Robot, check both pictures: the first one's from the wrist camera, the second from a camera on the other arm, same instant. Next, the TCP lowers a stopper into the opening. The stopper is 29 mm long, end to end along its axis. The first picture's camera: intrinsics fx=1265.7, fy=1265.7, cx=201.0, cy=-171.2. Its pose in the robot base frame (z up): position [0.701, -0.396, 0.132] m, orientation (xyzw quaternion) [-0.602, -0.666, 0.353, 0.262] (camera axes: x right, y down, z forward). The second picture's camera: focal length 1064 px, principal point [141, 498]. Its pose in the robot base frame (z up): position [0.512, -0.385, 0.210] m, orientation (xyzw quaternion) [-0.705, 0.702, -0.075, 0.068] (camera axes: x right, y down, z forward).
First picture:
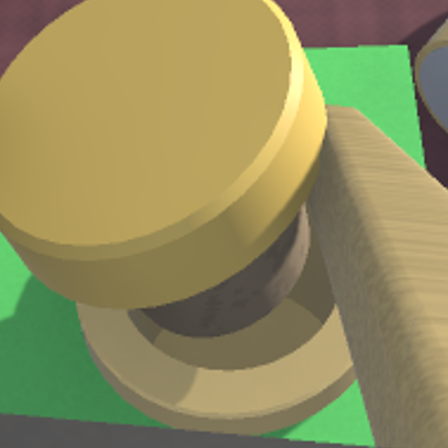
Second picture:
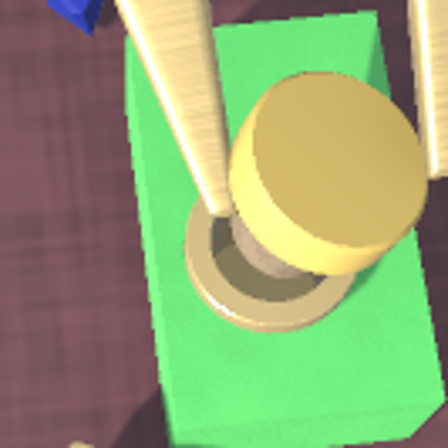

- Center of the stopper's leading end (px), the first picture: [219, 249]
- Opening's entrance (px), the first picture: [230, 262]
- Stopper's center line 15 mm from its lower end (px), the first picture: [176, 175]
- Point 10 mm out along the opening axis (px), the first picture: [224, 213]
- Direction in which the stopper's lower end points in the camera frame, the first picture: [0.33, 0.75, 0.57]
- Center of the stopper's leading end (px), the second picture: [280, 229]
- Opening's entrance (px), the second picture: [273, 241]
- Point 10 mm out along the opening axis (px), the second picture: [280, 220]
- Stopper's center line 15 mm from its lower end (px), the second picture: [310, 195]
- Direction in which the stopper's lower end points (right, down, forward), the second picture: [-0.27, 0.22, 0.94]
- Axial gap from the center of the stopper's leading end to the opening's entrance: 4.0 mm
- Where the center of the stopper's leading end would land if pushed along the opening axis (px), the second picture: [278, 237]
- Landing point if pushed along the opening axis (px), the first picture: [221, 268]

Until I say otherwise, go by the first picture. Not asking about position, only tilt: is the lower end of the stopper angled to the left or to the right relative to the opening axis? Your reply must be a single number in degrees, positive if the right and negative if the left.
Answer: 15

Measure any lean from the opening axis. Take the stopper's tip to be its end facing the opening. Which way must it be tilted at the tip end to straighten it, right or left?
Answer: left

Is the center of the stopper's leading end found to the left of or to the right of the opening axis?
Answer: Left

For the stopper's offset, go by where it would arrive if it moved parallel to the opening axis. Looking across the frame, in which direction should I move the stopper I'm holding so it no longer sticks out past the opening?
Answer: To the right.

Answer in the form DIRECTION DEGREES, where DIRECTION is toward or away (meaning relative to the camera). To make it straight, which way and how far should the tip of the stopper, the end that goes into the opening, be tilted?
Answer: away 2

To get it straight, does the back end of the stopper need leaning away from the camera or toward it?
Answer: Toward the camera

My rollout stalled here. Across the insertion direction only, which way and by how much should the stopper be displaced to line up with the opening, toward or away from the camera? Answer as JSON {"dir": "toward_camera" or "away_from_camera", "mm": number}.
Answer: {"dir": "away_from_camera", "mm": 0.7}

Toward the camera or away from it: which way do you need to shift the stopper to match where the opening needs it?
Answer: Away

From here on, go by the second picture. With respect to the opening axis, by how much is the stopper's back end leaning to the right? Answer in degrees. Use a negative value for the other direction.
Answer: 14

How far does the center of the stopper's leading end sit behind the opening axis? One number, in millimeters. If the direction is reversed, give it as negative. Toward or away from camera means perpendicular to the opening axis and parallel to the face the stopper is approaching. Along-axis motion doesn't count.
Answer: 1.2

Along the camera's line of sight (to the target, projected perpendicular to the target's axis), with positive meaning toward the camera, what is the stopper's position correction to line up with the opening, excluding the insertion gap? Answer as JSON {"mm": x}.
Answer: {"mm": 1.2}

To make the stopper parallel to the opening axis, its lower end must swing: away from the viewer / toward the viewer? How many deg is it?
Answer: Away, 6 deg

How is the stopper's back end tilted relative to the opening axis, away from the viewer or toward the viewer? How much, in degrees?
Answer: Away, 6 deg
